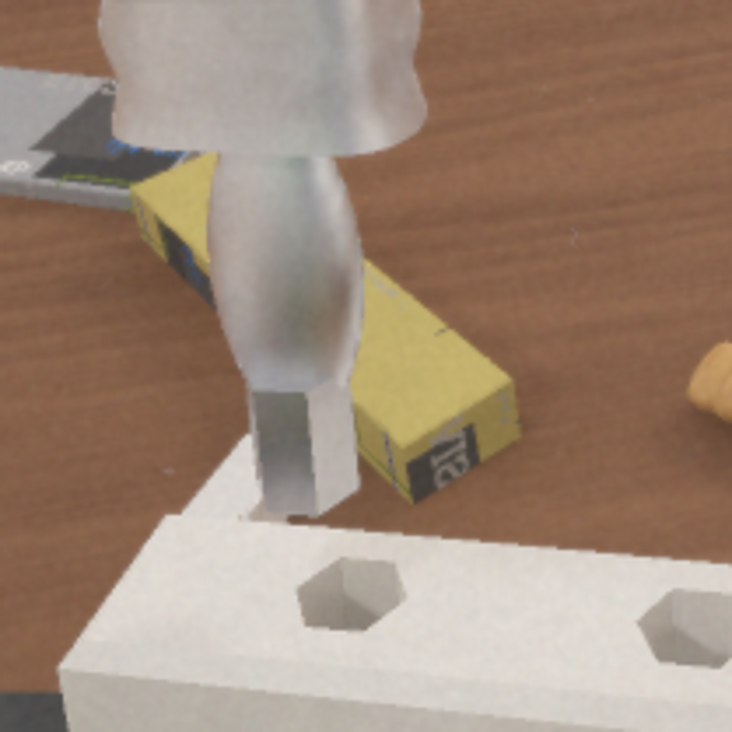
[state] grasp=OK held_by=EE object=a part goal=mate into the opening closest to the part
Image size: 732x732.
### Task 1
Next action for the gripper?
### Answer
Roll the part 2.3 deg clockwise, as seen from its tail end. Move the part 2 mm right and 1 mm toward the camera. Then push it straight in.
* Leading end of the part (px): [307, 486]
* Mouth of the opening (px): [351, 593]
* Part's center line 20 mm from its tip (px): [280, 206]
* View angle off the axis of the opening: 50.2 deg
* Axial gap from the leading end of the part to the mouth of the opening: 8 mm
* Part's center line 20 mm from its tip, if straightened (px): [277, 207]
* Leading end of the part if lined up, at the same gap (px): [341, 492]
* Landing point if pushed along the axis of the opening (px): [318, 587]
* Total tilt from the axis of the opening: 0.6 deg
